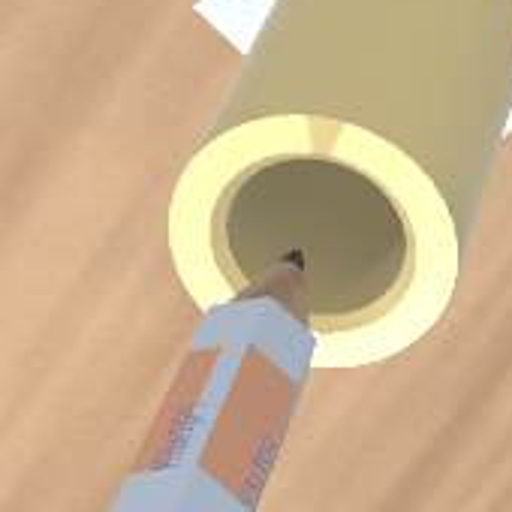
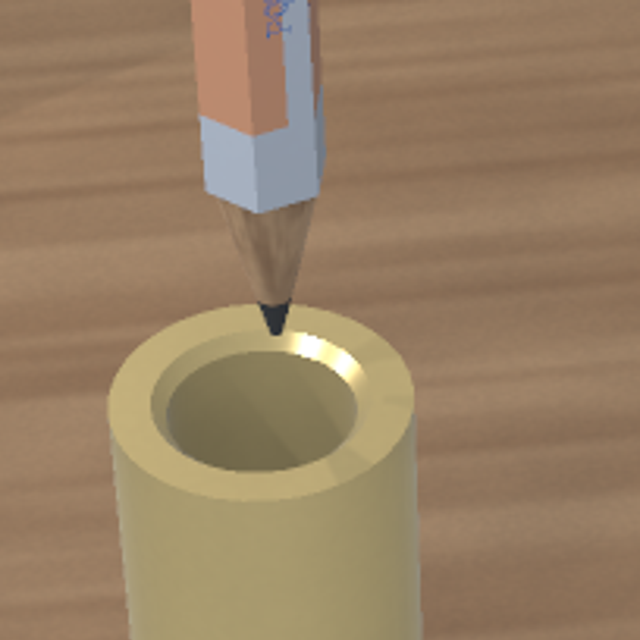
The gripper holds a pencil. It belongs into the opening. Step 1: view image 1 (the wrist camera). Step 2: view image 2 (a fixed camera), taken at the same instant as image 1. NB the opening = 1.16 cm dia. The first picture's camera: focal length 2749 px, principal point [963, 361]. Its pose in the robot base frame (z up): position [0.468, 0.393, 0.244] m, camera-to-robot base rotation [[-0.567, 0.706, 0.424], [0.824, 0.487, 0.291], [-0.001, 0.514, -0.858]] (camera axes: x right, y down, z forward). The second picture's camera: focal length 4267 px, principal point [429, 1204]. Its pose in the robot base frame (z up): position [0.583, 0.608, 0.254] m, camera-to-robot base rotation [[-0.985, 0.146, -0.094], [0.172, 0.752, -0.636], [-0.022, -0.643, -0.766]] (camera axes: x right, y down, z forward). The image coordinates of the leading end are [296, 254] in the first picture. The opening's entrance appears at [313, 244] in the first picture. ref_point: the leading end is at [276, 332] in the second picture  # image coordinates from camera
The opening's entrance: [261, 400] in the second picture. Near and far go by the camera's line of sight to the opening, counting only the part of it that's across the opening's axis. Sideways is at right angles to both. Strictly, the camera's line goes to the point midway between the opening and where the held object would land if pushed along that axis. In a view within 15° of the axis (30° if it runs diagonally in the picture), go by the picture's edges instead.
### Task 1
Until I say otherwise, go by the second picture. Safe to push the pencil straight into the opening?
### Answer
Yes. It's lined up and straight, so slide it straight in.
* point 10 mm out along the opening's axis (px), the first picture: [280, 322]
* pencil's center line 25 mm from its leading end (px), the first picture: [201, 473]
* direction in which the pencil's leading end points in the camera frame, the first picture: [0.00, -0.52, 0.86]
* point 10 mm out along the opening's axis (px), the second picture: [252, 265]
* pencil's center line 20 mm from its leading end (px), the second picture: [257, 47]
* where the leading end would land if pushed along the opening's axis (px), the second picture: [279, 387]
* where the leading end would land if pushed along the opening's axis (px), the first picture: [310, 223]
